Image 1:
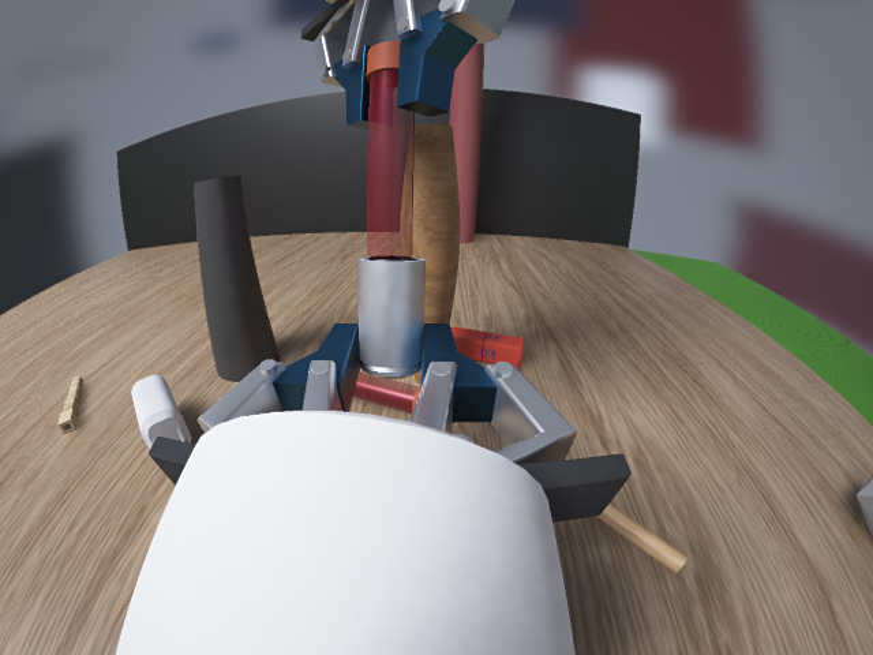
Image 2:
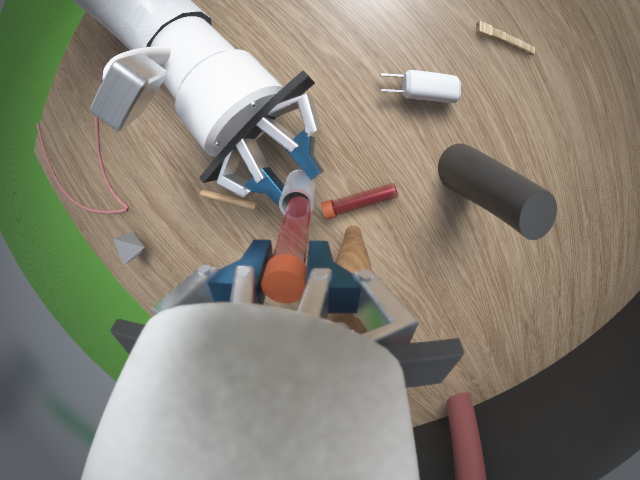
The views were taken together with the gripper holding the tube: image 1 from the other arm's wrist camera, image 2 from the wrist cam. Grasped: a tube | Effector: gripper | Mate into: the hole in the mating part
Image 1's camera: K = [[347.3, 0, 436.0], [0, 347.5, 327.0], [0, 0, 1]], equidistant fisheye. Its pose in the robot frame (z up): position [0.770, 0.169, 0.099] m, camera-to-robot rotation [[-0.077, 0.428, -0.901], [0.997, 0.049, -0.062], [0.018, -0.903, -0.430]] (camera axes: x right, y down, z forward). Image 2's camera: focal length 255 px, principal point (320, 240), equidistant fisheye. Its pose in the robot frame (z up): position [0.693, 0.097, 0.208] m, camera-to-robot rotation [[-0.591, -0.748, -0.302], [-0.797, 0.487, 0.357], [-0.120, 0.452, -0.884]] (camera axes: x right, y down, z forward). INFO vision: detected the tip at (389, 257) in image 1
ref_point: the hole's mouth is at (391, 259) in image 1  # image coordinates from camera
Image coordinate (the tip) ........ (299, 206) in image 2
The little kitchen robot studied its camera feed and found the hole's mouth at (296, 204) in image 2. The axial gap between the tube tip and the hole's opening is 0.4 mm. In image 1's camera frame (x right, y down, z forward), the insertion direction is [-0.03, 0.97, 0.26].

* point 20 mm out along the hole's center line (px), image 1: (393, 191)
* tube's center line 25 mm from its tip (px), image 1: (390, 173)
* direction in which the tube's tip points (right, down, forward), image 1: [-0.02, 0.96, 0.29]
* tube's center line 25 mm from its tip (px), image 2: (295, 229)
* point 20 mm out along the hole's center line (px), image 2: (292, 223)
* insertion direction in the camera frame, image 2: [0.01, -0.58, 0.81]
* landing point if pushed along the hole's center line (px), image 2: (299, 206)
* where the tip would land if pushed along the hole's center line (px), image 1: (389, 258)
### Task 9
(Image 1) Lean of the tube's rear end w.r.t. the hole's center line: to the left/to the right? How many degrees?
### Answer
1.1° left
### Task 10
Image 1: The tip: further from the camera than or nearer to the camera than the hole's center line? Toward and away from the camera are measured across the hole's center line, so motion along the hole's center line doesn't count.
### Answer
further
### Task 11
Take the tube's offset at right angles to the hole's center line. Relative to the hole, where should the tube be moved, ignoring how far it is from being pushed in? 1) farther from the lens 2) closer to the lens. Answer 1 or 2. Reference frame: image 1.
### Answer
2
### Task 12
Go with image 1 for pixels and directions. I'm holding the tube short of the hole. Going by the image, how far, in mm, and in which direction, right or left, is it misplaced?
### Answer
0.6 mm, left
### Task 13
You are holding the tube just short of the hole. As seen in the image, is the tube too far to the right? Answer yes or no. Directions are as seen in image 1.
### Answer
No
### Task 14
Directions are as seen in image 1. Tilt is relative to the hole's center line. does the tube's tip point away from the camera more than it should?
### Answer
yes
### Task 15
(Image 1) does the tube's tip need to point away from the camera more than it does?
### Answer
no
